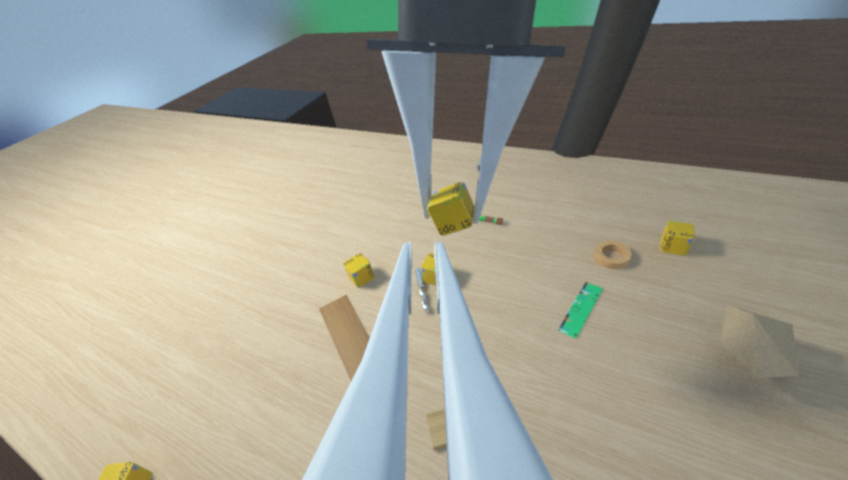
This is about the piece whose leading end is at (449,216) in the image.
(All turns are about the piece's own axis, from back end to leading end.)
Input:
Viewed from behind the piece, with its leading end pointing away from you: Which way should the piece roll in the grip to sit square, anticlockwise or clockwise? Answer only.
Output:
Anticlockwise

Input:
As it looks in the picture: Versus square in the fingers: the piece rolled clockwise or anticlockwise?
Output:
Anticlockwise

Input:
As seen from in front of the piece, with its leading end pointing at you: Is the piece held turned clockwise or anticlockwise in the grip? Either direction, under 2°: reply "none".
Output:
Anticlockwise
